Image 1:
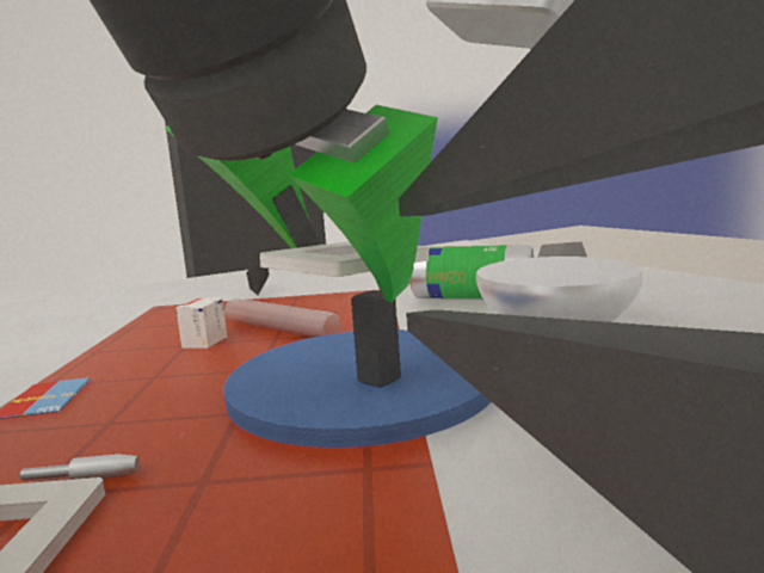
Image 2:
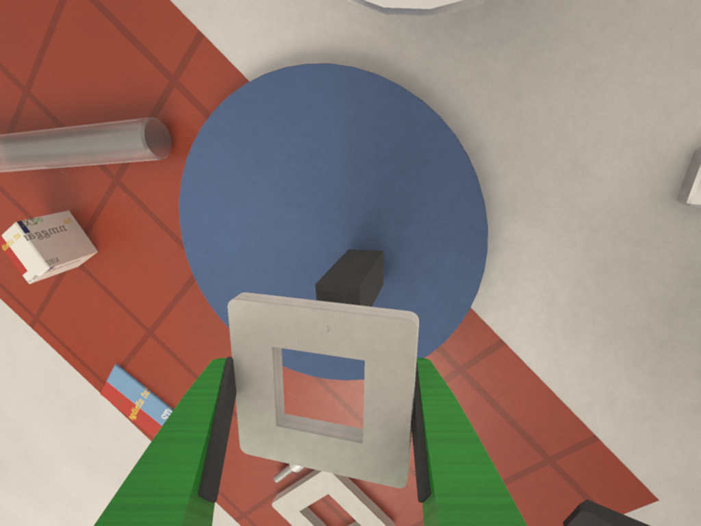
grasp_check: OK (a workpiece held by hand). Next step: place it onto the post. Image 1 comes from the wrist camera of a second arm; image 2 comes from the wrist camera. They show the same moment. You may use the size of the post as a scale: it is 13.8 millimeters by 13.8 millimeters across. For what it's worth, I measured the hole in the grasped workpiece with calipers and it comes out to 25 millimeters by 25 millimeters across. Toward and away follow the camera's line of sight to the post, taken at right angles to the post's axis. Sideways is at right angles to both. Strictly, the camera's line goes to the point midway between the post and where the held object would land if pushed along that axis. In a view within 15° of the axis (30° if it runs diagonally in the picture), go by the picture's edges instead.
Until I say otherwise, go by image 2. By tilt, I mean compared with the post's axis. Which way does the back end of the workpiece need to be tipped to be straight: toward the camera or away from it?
The back end needs to be tipped away from the camera.

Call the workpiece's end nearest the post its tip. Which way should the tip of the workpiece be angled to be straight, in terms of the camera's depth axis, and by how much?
Toward the camera, 2°

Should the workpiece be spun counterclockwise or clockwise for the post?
Counterclockwise

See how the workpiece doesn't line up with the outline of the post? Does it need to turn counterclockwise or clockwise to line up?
counterclockwise

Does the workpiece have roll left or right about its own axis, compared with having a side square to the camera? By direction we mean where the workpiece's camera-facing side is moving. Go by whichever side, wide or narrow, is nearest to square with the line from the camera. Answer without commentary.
Left

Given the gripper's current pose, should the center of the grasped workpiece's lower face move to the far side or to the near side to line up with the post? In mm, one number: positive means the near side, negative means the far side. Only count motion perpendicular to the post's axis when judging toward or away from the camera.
13.1

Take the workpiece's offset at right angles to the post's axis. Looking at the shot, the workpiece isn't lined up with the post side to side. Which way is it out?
Right
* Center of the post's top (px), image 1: (373, 293)
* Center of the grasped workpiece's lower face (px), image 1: (344, 263)
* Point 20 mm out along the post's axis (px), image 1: (369, 247)
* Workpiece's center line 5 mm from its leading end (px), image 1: (344, 251)
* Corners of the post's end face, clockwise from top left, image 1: (355, 294), (372, 289), (390, 292), (373, 297)
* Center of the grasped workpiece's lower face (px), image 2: (324, 383)
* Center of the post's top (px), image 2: (336, 308)
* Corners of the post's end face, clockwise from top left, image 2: (318, 290), (353, 293), (354, 326), (320, 323)
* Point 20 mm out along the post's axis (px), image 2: (313, 341)
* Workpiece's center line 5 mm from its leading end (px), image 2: (318, 394)
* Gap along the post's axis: 15.6 mm
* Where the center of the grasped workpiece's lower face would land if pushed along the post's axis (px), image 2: (340, 354)
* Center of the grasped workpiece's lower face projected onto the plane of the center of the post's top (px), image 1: (347, 301)

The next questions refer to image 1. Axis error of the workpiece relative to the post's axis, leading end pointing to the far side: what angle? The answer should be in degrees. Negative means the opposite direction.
-1
